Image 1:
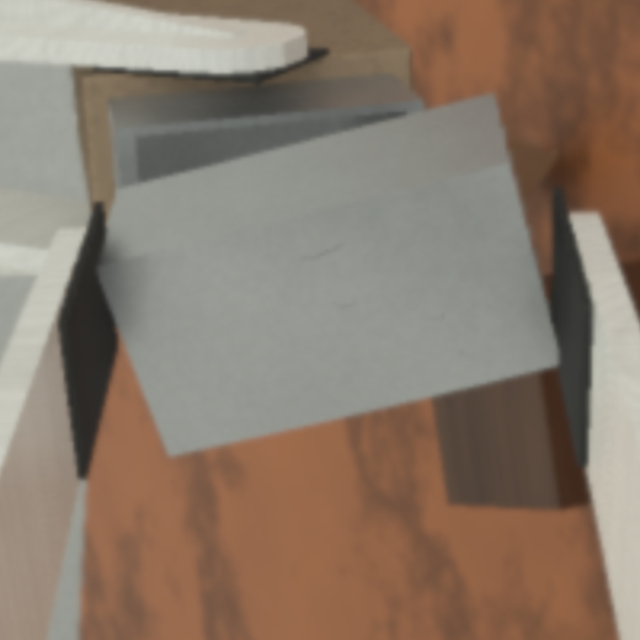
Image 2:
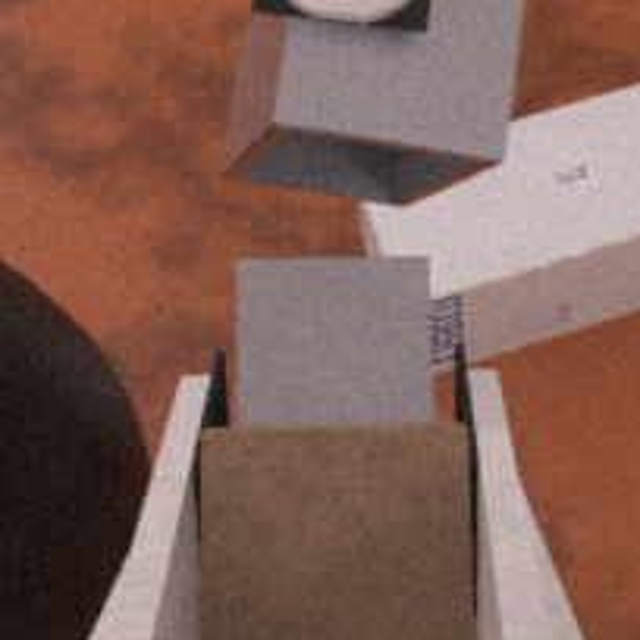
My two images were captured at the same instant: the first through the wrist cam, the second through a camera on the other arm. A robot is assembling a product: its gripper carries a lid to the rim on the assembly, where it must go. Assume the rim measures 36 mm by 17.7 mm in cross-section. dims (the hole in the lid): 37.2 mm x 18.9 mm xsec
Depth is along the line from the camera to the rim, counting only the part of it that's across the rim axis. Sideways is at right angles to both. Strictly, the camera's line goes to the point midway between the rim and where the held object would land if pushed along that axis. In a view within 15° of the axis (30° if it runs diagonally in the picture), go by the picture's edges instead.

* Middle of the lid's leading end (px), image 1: (332, 235)
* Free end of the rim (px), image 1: (275, 188)
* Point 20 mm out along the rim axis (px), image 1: (305, 238)
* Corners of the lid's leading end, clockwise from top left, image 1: (117, 188), (493, 91), (543, 279), (183, 366)
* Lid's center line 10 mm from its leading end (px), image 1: (332, 278)
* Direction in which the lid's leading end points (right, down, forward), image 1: [0.00, -0.34, 0.94]
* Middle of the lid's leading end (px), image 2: (348, 171)
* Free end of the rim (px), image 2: (339, 311)
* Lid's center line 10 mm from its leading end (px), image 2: (360, 82)
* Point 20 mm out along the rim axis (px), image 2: (337, 131)
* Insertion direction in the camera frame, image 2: [0.01, 0.93, -0.37]
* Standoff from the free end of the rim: 16.7 mm
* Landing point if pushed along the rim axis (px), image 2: (350, 320)
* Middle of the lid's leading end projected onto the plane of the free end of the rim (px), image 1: (306, 193)
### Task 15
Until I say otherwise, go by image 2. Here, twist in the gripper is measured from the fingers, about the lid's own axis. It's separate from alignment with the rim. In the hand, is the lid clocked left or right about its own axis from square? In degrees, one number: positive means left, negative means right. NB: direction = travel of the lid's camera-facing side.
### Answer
-13.7
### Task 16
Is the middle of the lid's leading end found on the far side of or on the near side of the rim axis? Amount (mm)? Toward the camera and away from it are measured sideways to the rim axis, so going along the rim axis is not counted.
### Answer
3.5 mm to the far side
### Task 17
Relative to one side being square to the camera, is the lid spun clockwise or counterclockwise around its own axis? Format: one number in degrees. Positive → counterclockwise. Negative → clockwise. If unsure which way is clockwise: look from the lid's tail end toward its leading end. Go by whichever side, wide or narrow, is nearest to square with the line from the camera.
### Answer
10.2
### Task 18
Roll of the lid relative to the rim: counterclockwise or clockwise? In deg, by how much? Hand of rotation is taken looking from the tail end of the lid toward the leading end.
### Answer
13.7° counterclockwise
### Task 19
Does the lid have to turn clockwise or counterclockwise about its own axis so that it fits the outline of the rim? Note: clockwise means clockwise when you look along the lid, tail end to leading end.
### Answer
Clockwise
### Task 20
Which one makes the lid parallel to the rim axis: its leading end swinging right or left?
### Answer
Right
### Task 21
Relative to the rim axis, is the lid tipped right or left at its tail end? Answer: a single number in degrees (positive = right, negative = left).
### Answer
8.5
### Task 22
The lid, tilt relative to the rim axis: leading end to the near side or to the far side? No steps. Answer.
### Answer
Far side
